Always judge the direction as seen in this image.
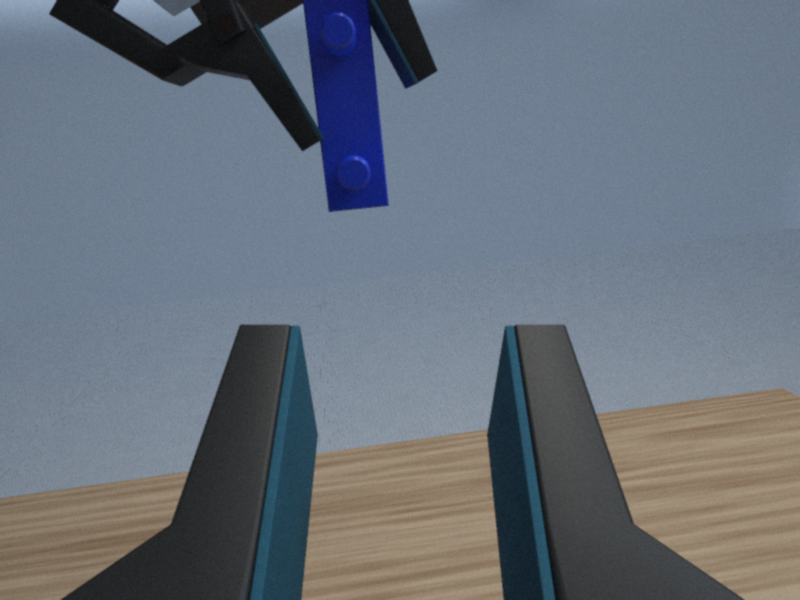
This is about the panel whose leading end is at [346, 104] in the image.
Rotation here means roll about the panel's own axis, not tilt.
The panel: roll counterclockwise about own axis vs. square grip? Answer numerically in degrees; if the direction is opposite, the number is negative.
-24
